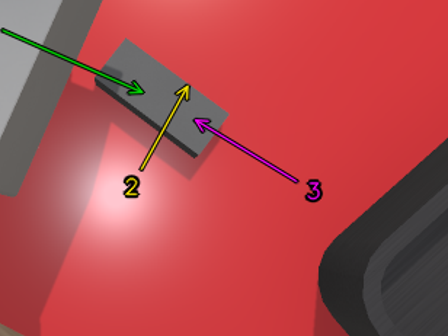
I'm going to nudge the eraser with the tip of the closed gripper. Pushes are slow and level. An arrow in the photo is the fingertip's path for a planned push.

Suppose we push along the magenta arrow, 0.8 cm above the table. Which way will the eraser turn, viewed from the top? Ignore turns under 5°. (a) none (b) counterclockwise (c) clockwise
a
